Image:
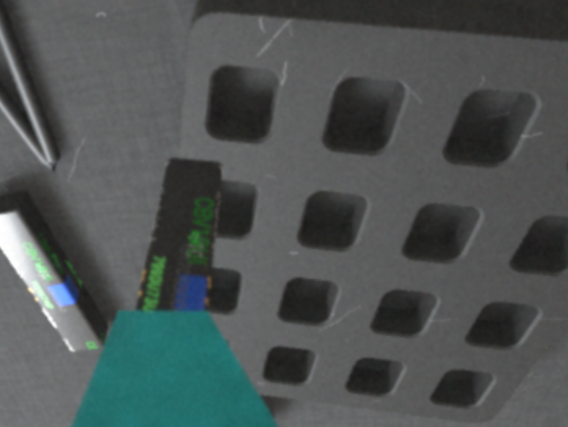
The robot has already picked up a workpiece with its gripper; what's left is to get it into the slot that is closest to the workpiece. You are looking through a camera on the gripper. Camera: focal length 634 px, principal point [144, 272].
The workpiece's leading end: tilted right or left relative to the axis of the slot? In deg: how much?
0°
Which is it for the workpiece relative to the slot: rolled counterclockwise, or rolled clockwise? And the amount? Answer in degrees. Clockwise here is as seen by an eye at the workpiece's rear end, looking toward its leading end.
Counterclockwise, 1°
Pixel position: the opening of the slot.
[242, 105]
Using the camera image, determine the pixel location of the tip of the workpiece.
[193, 188]
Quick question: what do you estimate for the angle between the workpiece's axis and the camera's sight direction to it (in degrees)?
37°
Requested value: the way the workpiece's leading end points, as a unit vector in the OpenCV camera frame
[0.15, -0.69, 0.71]
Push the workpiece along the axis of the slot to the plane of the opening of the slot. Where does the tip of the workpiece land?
[206, 103]
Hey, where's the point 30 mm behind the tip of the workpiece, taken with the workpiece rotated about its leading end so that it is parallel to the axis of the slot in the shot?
[178, 280]
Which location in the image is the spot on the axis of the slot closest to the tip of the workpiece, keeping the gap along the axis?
[235, 191]
